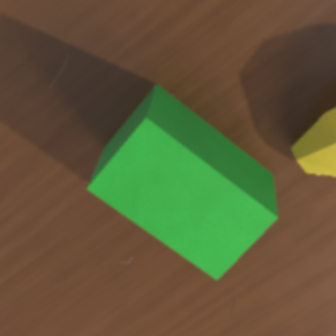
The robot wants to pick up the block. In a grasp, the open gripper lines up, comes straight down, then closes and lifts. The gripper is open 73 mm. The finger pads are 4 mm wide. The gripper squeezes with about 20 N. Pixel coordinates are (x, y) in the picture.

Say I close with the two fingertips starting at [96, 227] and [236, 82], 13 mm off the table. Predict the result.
It's held firmly, and lifts cleanly.
